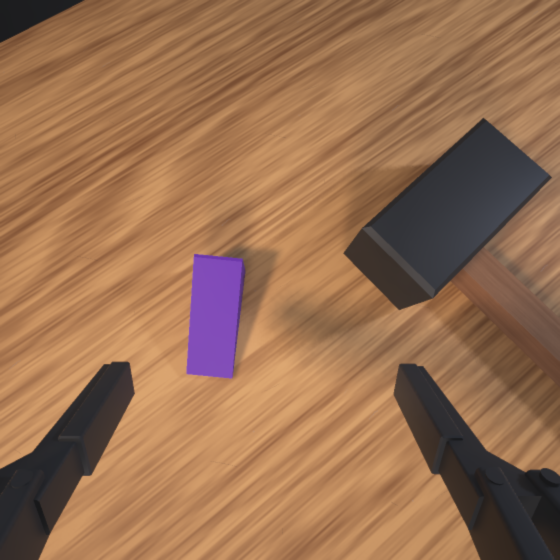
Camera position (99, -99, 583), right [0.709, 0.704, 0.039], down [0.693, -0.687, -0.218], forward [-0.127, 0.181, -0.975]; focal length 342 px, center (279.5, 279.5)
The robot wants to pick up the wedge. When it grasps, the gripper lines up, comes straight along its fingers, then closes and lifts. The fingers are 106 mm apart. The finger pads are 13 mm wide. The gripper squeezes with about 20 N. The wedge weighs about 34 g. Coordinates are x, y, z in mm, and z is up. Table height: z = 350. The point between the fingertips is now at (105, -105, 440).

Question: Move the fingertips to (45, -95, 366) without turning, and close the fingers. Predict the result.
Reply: It's held firmly, and lifts cleanly.

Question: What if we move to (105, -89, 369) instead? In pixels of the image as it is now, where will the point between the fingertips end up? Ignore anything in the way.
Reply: (284, 351)

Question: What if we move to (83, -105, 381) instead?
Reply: (239, 344)
